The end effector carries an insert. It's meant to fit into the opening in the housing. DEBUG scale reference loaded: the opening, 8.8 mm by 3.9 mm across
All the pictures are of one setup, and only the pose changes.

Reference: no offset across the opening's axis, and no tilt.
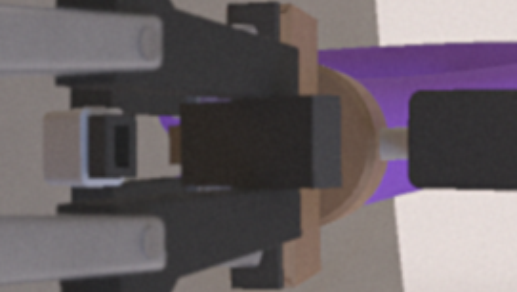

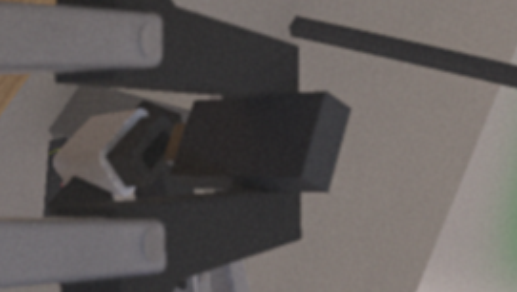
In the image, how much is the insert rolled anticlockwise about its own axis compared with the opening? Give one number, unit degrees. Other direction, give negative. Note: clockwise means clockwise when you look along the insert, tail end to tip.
28
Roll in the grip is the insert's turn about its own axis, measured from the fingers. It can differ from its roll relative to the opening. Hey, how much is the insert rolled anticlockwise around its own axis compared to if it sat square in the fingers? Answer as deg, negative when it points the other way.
-24
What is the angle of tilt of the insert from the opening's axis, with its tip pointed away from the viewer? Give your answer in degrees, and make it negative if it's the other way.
4
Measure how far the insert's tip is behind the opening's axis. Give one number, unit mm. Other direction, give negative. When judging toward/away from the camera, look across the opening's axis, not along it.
-0.3
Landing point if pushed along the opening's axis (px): [155, 147]
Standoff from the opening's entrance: 5.4 mm

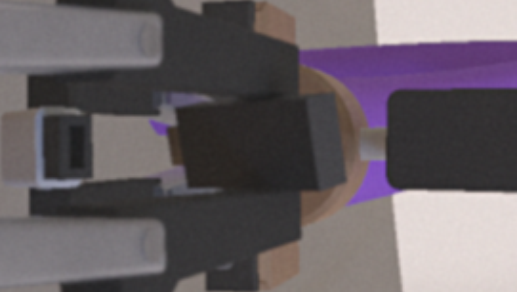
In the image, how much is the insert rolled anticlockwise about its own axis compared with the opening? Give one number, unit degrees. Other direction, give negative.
11
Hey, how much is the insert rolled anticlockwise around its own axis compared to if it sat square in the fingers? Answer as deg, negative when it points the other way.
11
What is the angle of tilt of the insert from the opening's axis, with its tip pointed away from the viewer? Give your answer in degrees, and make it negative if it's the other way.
0
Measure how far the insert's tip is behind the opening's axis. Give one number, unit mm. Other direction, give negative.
9.4
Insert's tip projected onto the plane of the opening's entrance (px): [114, 146]
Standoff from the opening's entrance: 20.7 mm

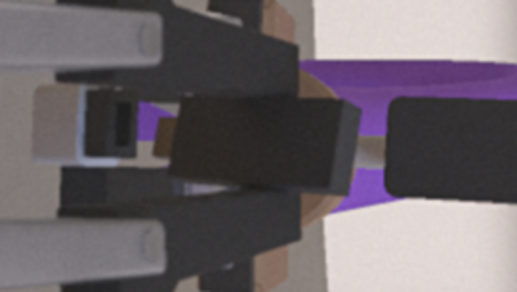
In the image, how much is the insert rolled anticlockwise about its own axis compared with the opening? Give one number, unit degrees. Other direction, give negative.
-11
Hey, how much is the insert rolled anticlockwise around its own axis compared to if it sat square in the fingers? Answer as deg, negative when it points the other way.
-14
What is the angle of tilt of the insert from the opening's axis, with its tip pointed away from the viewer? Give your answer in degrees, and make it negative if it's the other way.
-8
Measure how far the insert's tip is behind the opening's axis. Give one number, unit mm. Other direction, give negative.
2.1
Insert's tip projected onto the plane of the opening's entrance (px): [131, 138]
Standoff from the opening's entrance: 8.3 mm

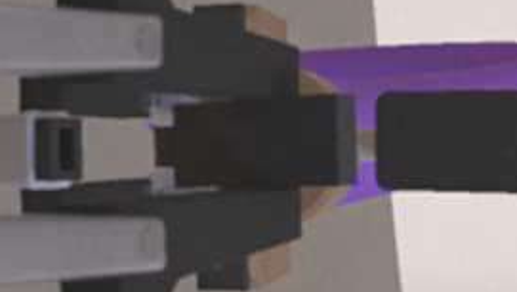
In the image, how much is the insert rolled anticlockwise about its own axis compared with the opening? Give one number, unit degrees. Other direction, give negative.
0
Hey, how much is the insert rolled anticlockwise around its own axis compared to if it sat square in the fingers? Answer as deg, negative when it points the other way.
0
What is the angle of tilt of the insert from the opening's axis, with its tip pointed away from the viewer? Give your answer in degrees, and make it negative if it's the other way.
-13
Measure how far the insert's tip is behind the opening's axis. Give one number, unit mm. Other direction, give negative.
2.8
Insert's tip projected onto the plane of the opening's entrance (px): [78, 149]
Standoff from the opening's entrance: 29.0 mm
